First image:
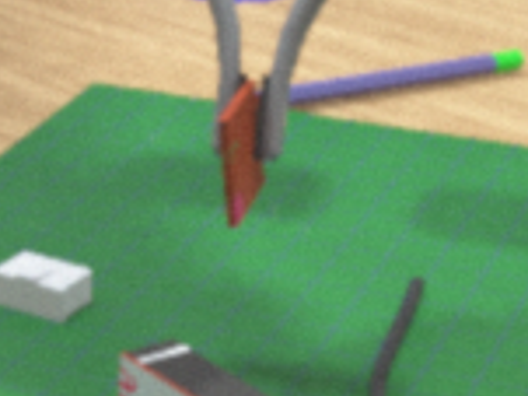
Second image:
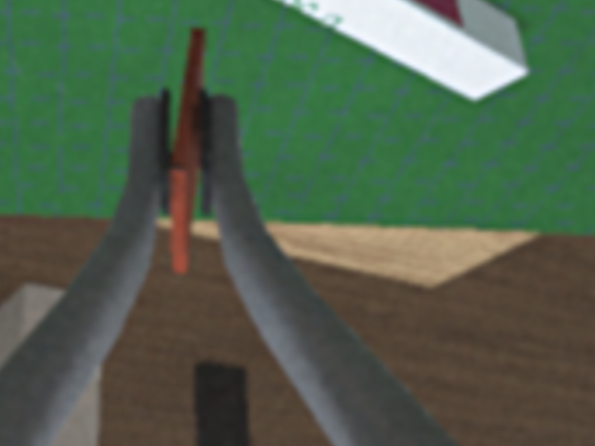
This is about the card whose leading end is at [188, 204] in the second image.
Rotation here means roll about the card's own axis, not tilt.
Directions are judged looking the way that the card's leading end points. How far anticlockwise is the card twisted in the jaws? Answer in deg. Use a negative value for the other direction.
-8

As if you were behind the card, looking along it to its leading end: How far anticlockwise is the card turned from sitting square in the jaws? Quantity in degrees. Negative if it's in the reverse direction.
-8

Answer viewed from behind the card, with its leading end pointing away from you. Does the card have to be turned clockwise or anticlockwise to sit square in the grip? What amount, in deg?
Anticlockwise, 8 degrees
